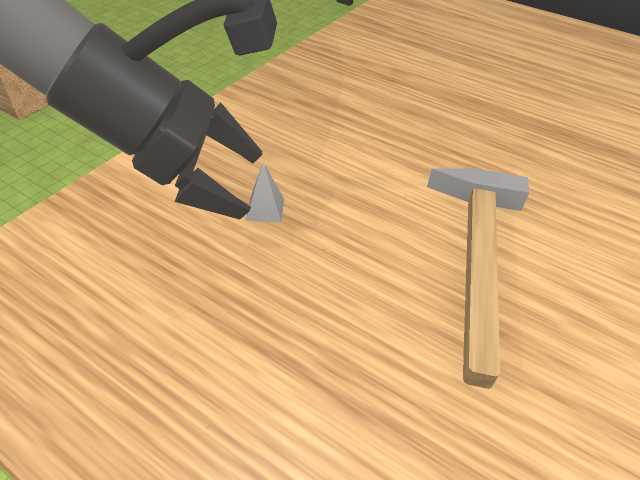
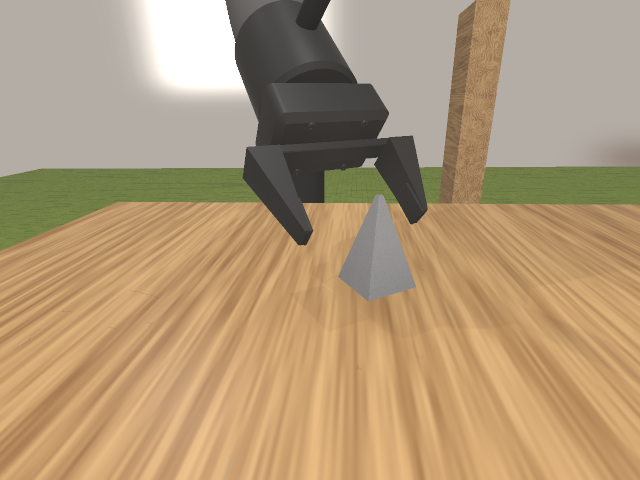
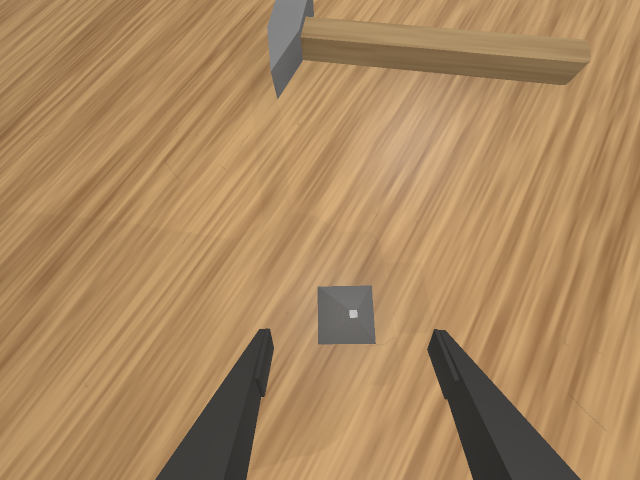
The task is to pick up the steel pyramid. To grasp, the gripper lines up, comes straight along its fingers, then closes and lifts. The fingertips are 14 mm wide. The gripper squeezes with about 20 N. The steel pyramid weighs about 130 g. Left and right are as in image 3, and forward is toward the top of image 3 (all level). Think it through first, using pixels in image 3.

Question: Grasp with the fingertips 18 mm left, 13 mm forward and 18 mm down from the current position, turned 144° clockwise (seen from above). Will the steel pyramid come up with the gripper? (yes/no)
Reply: Open fingertips: [255, 350] and [363, 270]
Their height above the table: 11 mm
Way in: clear.
The fingers overlap it by 6 mm from their tips.
They meet a corner or a slope.
That's too steep for friction to hold.
Answer: no
